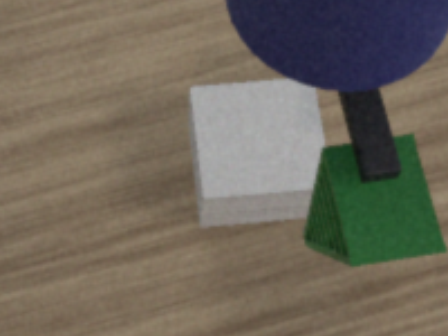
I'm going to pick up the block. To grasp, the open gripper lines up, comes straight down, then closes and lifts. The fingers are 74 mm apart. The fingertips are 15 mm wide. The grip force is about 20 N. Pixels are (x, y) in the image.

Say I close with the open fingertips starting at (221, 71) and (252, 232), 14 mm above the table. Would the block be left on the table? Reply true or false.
false
